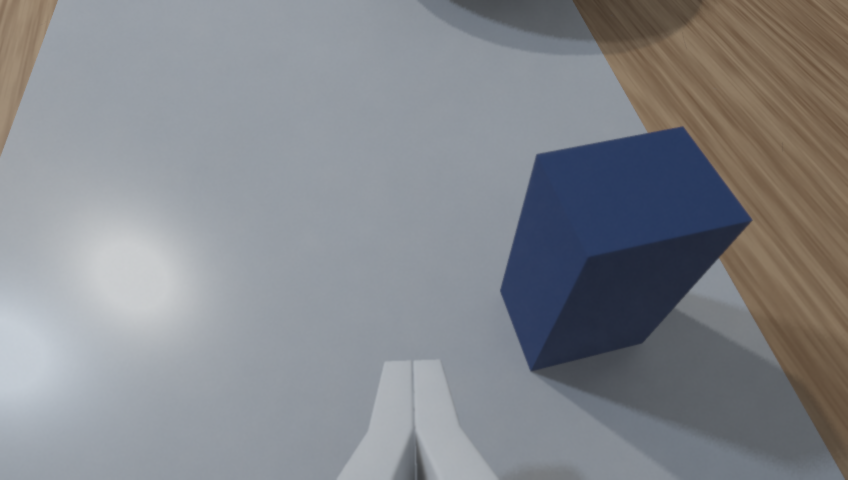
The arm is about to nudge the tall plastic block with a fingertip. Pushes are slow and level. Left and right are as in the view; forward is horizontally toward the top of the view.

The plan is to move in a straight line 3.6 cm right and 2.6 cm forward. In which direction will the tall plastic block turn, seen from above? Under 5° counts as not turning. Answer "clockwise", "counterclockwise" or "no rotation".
no rotation

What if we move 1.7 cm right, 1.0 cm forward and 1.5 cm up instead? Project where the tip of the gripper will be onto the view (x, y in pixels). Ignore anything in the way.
[493, 315]

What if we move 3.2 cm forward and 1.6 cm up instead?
[414, 226]
